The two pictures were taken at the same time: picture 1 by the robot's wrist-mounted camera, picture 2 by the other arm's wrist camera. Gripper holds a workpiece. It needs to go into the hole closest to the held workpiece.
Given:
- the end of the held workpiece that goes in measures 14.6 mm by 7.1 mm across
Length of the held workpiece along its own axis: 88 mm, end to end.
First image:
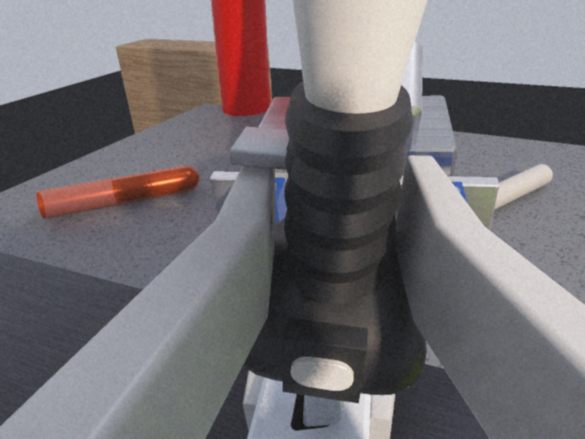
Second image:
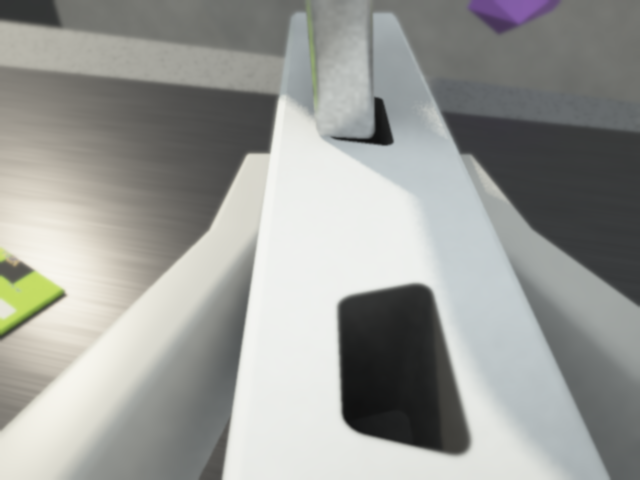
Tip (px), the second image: (343, 115)
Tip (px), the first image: (325, 398)
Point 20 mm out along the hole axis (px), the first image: (311, 326)

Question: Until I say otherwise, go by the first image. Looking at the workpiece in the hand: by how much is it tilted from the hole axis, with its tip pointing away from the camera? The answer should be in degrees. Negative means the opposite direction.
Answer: +1
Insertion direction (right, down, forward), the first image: [0.06, 0.84, 0.53]
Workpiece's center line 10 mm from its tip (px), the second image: (339, 37)
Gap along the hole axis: 0.4 mm
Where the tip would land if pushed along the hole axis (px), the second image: (342, 119)

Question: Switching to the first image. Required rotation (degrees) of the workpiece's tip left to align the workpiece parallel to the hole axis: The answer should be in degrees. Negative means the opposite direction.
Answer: -4
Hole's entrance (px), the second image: (358, 119)
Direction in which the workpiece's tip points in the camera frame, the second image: [0.07, 0.79, 0.61]
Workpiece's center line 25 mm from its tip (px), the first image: (332, 306)
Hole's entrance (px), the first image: (315, 398)
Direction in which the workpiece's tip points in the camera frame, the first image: [-0.02, 0.84, 0.54]

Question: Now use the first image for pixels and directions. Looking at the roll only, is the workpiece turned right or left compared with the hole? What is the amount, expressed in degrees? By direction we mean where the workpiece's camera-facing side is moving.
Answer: 0°
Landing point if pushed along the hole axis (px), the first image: (325, 399)

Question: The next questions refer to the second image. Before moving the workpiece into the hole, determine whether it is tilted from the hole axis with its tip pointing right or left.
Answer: Right
